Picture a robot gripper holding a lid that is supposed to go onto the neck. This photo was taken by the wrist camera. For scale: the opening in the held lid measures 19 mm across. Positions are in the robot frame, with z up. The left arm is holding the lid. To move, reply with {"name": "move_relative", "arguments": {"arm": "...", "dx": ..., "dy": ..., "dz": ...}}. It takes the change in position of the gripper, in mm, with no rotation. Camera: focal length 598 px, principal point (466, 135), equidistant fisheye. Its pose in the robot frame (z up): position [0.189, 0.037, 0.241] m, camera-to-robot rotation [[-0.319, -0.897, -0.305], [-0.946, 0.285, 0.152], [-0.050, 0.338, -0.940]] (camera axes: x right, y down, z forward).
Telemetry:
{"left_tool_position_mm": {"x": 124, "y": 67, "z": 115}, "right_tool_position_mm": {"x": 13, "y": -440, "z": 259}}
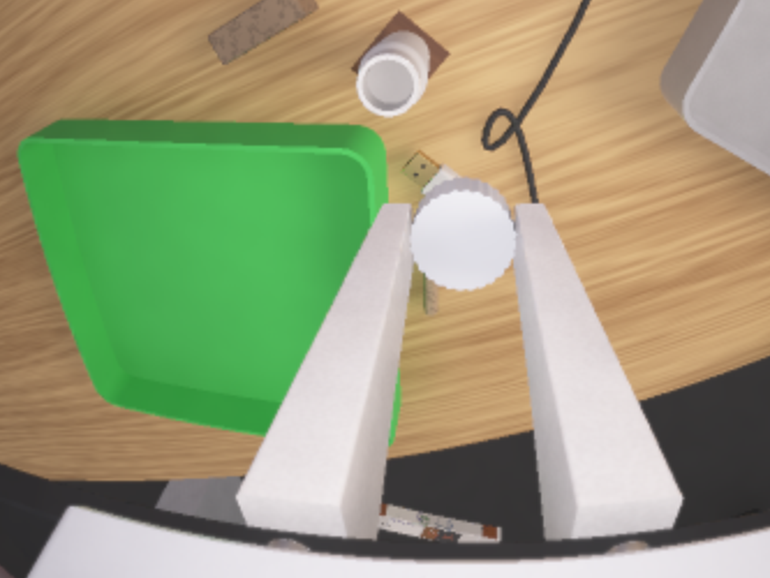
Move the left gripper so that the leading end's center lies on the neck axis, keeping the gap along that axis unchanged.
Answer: {"name": "move_relative", "arguments": {"arm": "left", "dx": 36, "dy": 9, "dz": -2}}
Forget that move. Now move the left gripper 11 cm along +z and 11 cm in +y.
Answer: {"name": "move_relative", "arguments": {"arm": "left", "dx": 0, "dy": 110, "dz": 110}}
